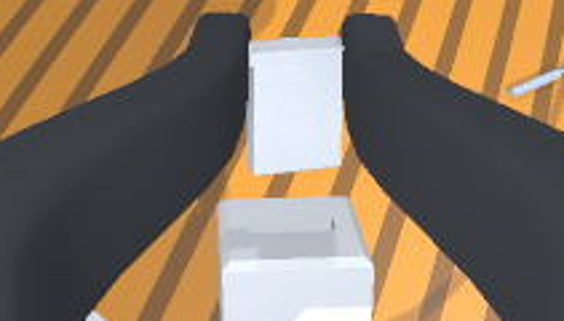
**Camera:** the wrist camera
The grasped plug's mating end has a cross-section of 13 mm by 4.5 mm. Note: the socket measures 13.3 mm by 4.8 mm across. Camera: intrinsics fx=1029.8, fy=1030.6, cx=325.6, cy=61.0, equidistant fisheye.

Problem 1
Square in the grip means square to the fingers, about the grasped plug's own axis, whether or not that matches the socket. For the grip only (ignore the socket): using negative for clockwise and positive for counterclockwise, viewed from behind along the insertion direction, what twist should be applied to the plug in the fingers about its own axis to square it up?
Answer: -16°

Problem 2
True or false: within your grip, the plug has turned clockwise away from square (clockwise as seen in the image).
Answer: False

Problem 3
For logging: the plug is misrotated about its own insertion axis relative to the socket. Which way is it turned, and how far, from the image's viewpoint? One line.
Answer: counterclockwise 11 degrees

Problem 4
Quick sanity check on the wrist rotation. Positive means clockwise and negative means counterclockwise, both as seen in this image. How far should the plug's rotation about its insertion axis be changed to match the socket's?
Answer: 11°

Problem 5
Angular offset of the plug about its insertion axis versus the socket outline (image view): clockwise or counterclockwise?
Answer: counterclockwise

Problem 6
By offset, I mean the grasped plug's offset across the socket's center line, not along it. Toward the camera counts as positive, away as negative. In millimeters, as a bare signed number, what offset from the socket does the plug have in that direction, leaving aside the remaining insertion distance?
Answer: 2.5
